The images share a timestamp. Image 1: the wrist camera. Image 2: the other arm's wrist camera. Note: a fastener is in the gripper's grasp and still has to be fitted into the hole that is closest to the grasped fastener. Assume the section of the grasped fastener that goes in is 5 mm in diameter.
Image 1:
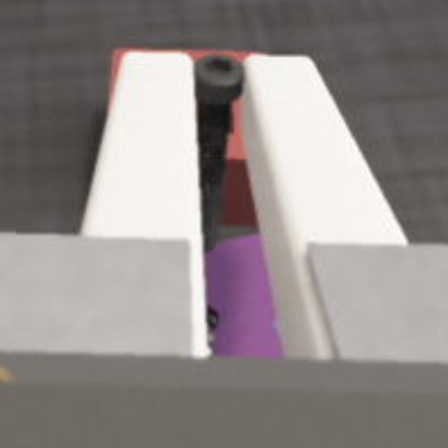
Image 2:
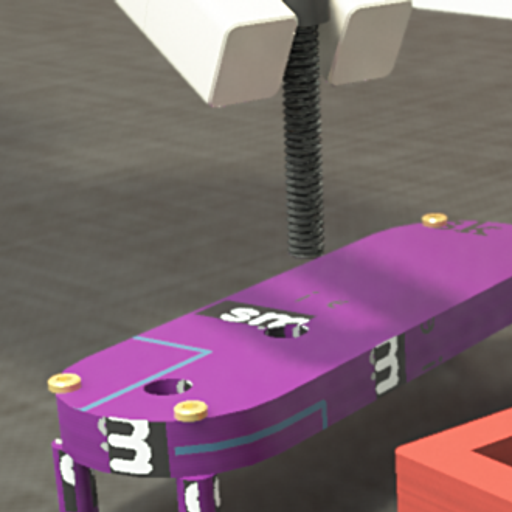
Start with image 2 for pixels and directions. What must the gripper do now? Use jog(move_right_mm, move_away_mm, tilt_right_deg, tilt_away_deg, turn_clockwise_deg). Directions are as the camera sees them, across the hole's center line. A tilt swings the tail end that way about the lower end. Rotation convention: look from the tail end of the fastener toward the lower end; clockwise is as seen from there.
jog(-3.4, 4.4, -1, 5, 0)
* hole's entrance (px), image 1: (200, 318)
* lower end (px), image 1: (202, 242)
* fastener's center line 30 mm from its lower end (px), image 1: (216, 93)
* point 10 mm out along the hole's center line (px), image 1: (202, 278)
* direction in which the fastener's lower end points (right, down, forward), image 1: [-0.06, 0.85, 0.52]
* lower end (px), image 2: (306, 253)
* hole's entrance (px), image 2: (285, 331)
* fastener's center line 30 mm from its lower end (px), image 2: (299, 26)
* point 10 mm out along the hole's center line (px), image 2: (281, 260)
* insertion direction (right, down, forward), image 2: [0.02, 0.92, 0.39]
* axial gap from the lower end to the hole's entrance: 12.1 mm
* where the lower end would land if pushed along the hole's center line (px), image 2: (311, 340)
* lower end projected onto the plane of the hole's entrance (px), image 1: (199, 291)
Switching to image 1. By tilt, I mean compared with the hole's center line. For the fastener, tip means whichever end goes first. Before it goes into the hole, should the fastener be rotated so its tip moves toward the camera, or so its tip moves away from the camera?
It should be rotated so its tip moves away from the camera.
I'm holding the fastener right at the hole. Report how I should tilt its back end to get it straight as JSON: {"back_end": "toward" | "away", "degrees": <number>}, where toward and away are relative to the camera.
{"back_end": "toward", "degrees": 5}
